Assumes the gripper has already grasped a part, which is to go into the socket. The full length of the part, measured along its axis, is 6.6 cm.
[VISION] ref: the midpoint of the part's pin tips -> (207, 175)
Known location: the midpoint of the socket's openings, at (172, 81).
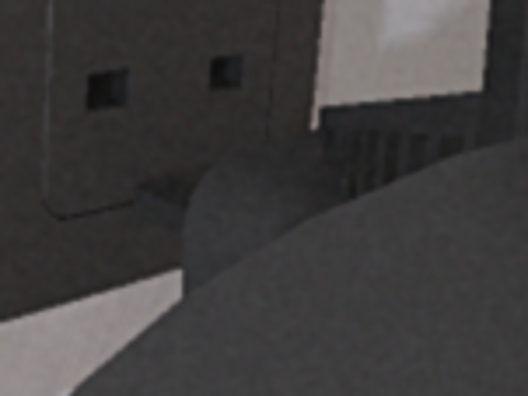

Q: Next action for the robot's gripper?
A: Roll the part 3.5 deg clockwise, as seen from its back end. Shift the part 10.7 mm up in the image and 11.5 mm toward the camera. Then push it straight in.
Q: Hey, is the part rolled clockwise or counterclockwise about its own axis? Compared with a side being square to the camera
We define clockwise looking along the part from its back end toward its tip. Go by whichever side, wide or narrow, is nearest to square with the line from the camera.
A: Counterclockwise
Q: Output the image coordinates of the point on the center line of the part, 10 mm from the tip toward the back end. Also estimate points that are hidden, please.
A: (256, 195)
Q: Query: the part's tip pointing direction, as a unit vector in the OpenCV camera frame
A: [-0.64, -0.22, 0.73]
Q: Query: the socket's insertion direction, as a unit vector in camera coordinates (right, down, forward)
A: [-0.65, -0.22, 0.73]
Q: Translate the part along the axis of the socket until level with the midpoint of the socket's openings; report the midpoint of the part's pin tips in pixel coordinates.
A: (198, 171)
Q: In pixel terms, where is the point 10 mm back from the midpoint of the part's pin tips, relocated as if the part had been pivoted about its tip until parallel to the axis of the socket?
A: (256, 195)
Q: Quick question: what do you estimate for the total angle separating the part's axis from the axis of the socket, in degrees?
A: 0.9
